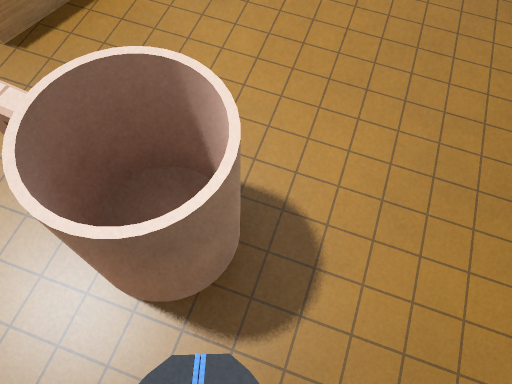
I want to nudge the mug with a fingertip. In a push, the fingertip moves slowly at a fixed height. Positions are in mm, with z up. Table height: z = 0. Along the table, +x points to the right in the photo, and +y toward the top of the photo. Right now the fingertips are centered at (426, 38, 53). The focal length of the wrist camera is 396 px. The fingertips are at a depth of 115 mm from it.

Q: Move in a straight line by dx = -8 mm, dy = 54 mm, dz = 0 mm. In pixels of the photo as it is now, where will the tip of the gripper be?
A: (187, 196)

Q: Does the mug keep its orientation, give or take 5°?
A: No
